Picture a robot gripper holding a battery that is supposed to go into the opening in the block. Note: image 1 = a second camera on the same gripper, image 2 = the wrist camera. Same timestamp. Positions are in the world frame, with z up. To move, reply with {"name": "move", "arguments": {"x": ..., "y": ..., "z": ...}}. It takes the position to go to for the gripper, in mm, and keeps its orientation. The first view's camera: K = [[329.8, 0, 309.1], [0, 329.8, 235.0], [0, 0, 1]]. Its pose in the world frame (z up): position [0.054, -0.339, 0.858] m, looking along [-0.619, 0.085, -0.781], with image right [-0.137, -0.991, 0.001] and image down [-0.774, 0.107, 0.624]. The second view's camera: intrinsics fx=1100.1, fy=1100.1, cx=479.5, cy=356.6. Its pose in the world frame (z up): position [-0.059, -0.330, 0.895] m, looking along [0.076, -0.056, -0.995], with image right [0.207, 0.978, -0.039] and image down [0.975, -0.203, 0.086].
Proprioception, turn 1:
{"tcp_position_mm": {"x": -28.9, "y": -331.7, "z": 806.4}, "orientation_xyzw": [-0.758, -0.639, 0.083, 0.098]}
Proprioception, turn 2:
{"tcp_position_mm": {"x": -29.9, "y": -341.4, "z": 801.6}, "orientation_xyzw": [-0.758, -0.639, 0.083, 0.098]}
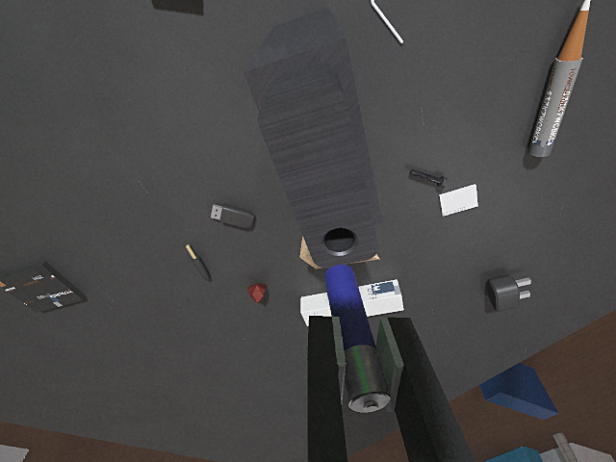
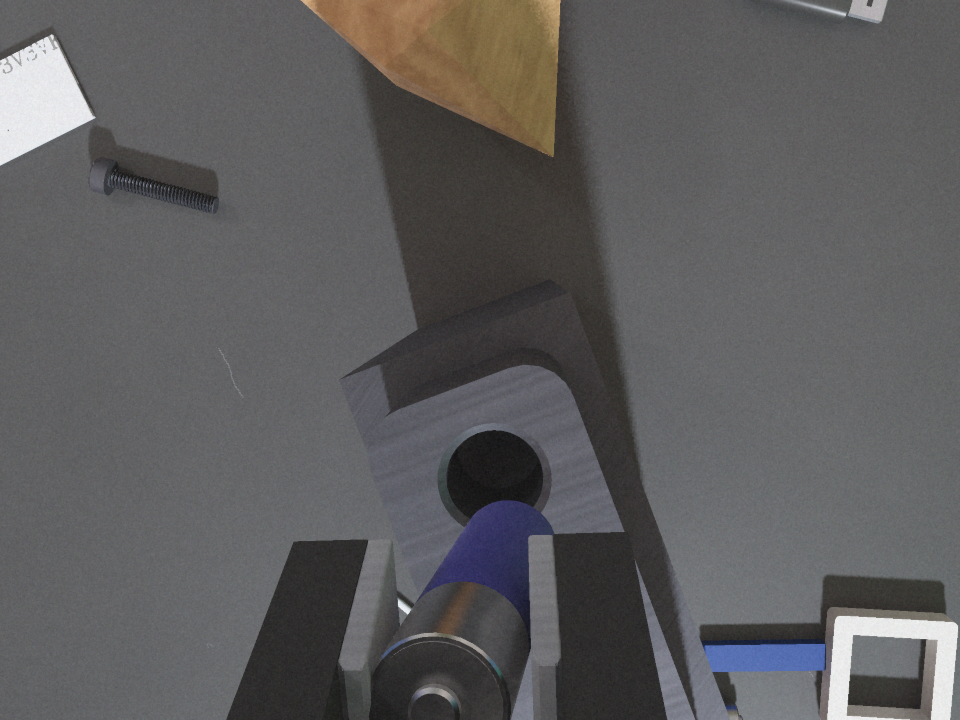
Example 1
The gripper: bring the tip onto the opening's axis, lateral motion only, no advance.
{"name": "move", "arguments": {"x": -33.4, "y": -342.9, "z": 801.6}}
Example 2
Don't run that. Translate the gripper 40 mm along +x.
{"name": "move", "arguments": {"x": 10.1, "y": -341.4, "z": 801.6}}
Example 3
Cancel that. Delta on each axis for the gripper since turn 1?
{"x": -1.0, "y": -9.7, "z": -4.8}
